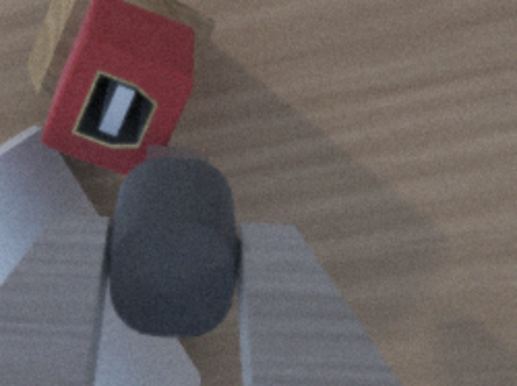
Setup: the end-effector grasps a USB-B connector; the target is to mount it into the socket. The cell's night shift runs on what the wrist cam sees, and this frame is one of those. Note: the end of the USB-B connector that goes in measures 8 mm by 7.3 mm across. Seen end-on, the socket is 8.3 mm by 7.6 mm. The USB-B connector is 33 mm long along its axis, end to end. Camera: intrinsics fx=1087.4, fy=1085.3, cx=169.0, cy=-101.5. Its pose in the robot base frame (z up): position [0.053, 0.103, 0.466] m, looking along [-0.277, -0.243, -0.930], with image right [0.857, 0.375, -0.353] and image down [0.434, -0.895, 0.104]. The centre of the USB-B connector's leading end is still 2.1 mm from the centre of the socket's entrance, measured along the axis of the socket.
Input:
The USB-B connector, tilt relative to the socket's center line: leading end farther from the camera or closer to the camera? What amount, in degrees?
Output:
13° farther

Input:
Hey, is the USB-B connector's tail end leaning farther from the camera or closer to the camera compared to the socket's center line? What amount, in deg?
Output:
13° closer

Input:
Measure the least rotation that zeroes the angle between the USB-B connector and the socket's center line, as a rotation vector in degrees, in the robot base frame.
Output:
[12, 5, -4]

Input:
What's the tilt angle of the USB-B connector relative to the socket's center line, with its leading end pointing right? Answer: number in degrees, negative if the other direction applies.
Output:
1

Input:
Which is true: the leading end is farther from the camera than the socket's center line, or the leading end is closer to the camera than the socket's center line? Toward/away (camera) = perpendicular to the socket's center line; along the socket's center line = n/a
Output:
farther

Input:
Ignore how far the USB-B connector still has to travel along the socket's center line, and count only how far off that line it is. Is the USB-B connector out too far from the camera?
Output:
Yes

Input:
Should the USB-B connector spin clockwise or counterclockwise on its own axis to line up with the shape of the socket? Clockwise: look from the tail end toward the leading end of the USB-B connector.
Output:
clockwise

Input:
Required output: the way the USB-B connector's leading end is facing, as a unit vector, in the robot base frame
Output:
[-0.27, -0.21, -0.94]

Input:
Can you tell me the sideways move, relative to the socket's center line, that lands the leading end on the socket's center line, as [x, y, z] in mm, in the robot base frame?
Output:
[-9.0, 4.2, 3.4]

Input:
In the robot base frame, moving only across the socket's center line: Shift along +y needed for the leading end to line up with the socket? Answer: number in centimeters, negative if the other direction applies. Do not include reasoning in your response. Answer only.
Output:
0.42

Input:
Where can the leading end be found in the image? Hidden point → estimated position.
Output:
(177, 179)

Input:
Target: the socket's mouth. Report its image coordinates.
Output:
(116, 113)

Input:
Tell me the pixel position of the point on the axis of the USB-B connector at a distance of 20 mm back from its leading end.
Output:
(174, 234)

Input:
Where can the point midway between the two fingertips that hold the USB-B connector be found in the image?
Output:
(173, 245)

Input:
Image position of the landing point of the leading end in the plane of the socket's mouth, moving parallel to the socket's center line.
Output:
(177, 170)
